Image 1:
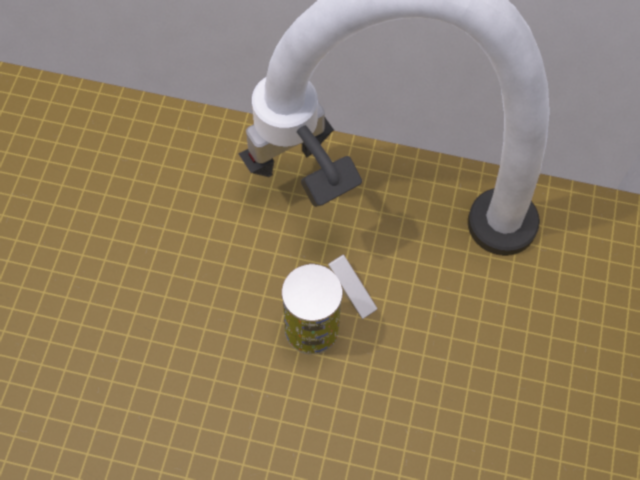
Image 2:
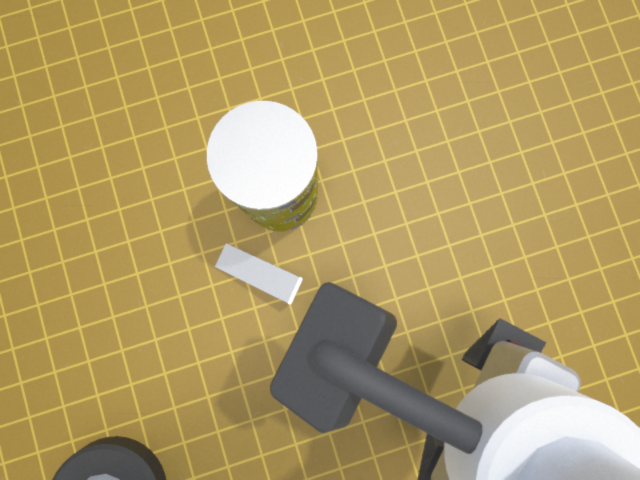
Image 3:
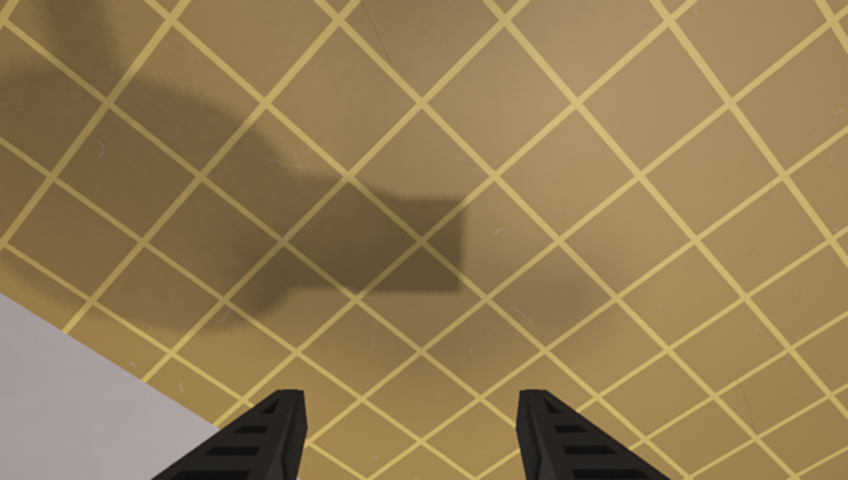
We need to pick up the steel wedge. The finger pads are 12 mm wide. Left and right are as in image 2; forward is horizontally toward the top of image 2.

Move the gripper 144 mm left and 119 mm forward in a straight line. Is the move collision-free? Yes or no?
No
